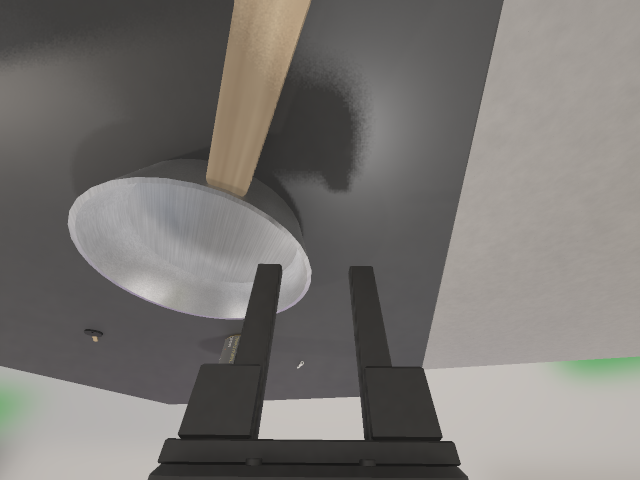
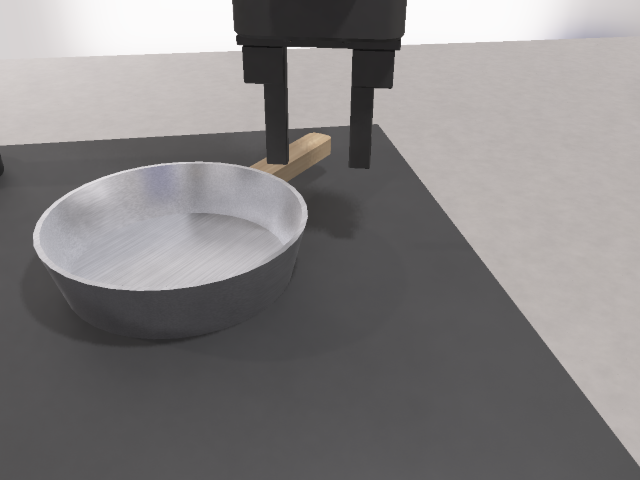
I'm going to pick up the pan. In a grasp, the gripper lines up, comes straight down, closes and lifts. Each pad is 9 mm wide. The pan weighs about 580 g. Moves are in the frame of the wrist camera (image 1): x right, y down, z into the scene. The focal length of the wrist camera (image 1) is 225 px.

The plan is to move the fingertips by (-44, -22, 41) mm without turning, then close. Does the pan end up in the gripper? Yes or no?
No

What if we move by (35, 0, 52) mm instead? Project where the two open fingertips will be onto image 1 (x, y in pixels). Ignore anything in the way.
(334, 260) and (382, 261)

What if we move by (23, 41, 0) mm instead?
(320, 337) and (386, 339)

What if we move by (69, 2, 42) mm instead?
(378, 264) and (429, 265)

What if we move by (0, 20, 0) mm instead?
(281, 301) and (348, 303)

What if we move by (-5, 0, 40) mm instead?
(284, 262) and (335, 263)

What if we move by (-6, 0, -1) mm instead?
(271, 268) and (338, 270)
